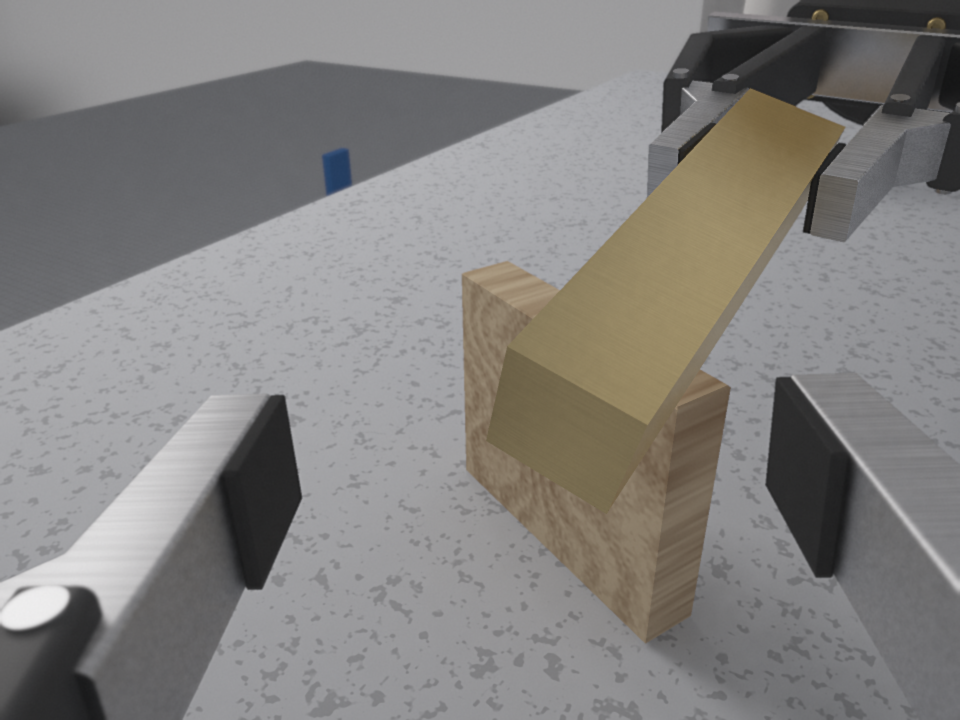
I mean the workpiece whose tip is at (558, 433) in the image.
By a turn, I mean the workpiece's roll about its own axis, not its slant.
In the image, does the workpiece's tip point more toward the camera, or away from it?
toward
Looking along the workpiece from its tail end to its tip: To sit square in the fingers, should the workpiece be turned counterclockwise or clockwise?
clockwise
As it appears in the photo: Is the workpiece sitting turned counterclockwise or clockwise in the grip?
clockwise
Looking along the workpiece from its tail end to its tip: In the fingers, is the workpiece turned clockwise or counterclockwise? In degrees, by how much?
counterclockwise, 16 degrees
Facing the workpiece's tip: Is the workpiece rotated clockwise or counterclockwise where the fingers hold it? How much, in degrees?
clockwise, 16 degrees
